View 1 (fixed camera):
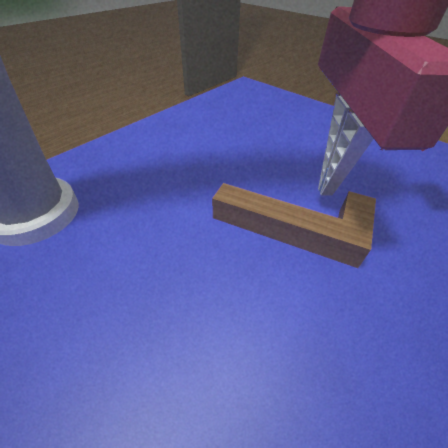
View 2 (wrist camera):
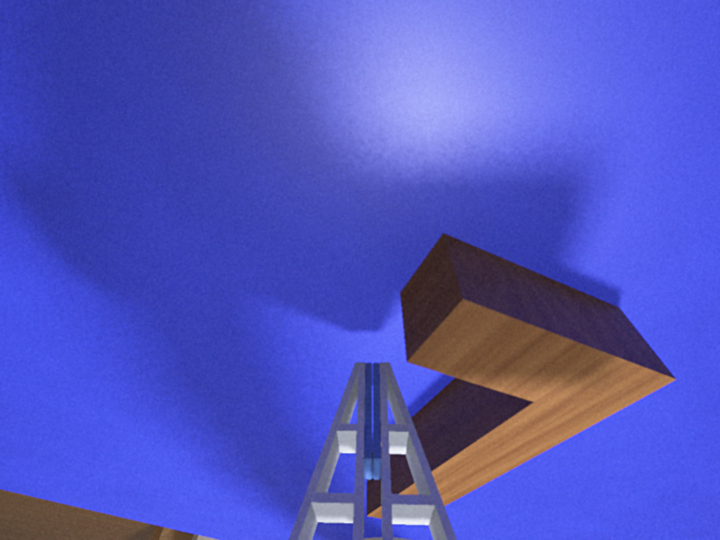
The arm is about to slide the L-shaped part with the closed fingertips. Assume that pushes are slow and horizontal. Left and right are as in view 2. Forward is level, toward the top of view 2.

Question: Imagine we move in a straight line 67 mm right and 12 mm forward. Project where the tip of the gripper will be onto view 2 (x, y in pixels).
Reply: (581, 355)

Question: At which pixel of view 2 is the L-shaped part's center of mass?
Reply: (471, 412)

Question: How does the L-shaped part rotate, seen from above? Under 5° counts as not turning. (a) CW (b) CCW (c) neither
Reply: a

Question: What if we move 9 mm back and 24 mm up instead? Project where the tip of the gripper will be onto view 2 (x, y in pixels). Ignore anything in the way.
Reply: (371, 457)
